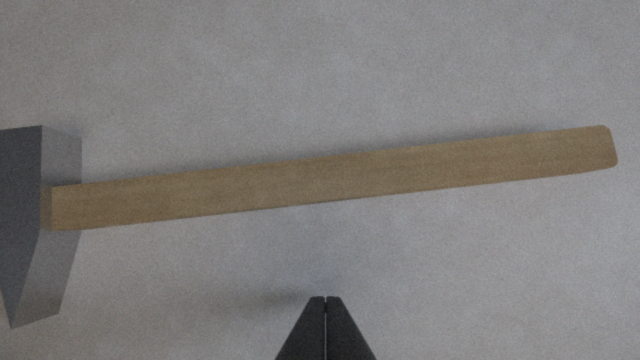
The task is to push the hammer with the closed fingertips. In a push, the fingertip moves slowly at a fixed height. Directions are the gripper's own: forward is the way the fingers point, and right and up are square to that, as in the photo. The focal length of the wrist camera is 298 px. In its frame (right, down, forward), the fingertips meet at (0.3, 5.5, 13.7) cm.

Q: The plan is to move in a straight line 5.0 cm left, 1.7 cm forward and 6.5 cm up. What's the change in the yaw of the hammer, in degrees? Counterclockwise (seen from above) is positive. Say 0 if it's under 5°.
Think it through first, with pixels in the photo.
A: The push goes from (325, 300) to (223, 157).
In the photo, it goes mostly up.
The center of mass is at (87, 201). Projected to the push's height, it's at (94, 202).
The push's line passes right of the center of mass.
Pushing up, right of the center of mass, turns it counterclockwise.
Answer: 19
